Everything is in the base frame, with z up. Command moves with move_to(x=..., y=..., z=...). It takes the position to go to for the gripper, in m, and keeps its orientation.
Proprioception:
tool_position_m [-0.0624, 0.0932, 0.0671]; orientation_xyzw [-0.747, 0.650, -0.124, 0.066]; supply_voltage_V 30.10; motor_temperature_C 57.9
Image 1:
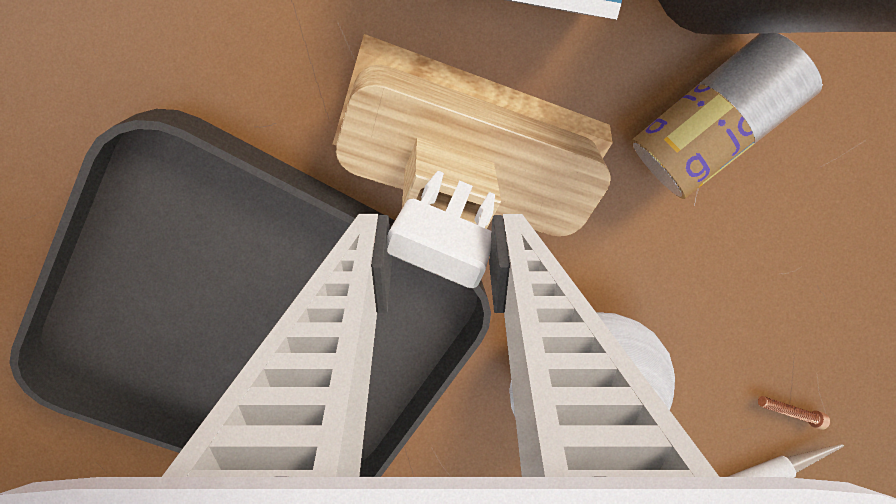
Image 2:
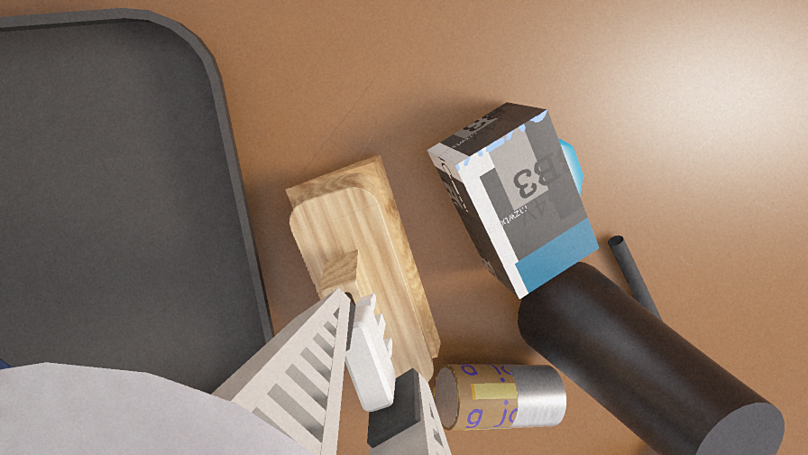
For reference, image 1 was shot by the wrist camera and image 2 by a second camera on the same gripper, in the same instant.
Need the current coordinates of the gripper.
[-0.0624, 0.0932, 0.0671]

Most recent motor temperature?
57.9 C
